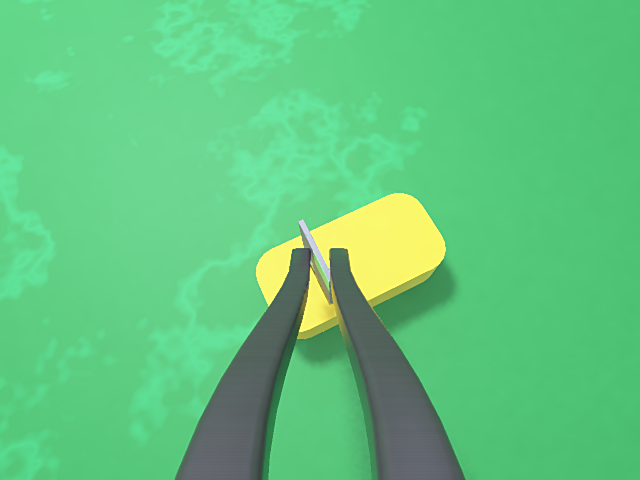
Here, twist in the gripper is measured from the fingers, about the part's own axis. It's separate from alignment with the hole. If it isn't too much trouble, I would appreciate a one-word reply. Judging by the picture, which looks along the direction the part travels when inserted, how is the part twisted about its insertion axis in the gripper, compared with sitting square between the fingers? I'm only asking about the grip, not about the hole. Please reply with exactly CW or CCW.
CCW
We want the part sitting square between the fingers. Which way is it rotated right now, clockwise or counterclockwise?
Right now it's rotated counterclockwise, by 26°.
